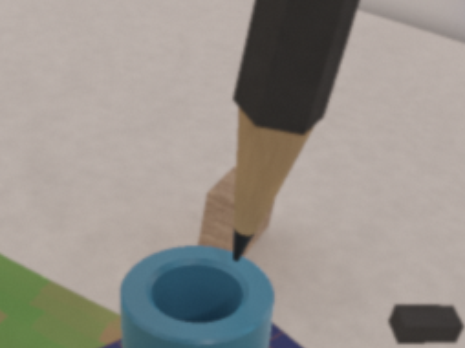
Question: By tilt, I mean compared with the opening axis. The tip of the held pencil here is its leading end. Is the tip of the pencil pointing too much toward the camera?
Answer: No
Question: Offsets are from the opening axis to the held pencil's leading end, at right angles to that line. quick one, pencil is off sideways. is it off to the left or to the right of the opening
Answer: to the right
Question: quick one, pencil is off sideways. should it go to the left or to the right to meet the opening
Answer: to the left
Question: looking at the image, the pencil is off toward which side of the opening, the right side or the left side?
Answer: the right side
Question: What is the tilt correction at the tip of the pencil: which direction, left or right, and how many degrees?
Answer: Right, 8°
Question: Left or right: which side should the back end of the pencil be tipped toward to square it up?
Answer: Left
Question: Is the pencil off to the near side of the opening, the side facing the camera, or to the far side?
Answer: far
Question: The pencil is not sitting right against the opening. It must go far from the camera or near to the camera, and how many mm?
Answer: Near to the camera, by 2.4 mm.
